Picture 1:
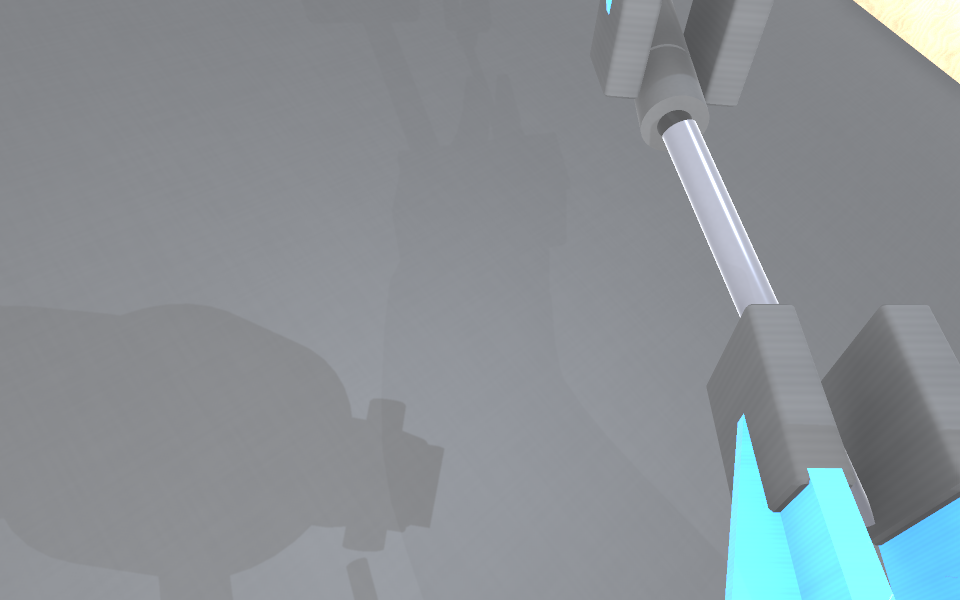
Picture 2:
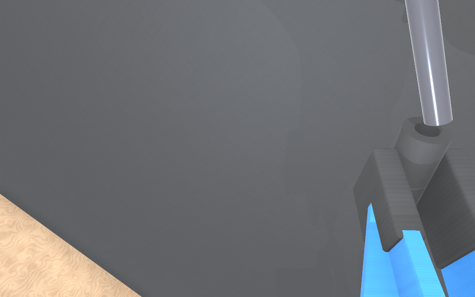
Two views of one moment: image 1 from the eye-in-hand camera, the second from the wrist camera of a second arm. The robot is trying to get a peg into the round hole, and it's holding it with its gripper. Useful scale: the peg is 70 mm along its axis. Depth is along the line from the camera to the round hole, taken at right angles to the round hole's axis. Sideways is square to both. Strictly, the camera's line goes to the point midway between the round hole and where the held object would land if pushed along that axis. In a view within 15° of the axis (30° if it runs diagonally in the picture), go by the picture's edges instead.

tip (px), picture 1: [679, 130]
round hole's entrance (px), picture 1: [674, 124]
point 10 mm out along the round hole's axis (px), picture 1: [683, 159]
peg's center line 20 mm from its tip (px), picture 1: [722, 227]
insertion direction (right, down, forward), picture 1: [0.04, -0.79, 0.61]
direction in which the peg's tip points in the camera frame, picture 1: [-0.27, -0.92, 0.29]
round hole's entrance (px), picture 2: [427, 129]
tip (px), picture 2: [438, 120]
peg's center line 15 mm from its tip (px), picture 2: [430, 64]
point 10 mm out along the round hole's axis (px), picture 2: [441, 97]
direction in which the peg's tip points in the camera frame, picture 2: [0.34, 0.88, 0.32]
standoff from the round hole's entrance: 4.2 mm
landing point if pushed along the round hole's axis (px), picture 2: [431, 133]
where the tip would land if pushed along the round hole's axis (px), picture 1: [675, 116]

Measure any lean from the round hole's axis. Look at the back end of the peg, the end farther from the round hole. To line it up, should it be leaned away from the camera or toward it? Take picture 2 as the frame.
Toward it

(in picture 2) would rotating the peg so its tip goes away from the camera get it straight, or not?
yes

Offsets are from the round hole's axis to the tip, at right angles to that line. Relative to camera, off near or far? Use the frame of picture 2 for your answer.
Near

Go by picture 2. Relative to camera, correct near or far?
Far

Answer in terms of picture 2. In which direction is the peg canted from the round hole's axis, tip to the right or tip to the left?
right

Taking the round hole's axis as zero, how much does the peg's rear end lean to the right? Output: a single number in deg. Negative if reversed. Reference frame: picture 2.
-26

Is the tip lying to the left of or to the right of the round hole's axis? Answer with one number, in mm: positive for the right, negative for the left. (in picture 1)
0.5

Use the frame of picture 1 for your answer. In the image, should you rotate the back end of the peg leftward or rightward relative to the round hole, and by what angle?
Leftward, 8°

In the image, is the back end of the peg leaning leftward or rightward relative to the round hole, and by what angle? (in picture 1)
Rightward, 8°
